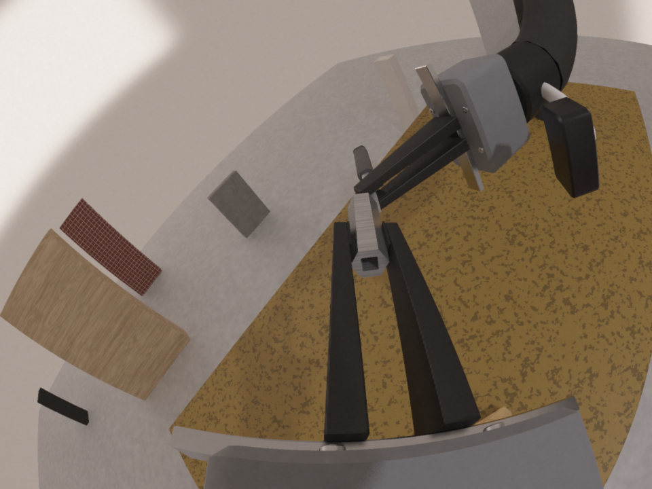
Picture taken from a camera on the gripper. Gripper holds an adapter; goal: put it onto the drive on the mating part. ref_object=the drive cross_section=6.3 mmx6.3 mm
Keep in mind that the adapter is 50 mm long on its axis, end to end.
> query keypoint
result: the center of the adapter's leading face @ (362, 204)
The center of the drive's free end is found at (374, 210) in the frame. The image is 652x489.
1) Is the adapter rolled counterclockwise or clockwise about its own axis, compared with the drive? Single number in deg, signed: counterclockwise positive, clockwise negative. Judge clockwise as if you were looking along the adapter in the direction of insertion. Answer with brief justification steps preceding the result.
Across its leading end, its midline runs from (348, 206) to (375, 202)
Matched to the drive, that would run from (350, 210) to (374, 198)
So it's rolled about 22° clockwise
Answer: -22
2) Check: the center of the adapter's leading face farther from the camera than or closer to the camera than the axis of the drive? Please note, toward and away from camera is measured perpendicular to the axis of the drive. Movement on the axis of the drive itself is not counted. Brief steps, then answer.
Leading end at (362, 204), drive at (374, 210)
Gap along the axis ≈ 21.9 mm
Pushed straight on, it lands at (359, 188)
Its miss has a component of 24.4 px closer to the camera
Scale that way ≈ 1.47 px/mm
Offset = 24.4 / 1.47 = 16.6 mm
Answer: closer
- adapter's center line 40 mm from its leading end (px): (368, 249)
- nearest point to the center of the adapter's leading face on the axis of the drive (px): (378, 228)
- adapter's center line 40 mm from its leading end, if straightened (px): (368, 247)
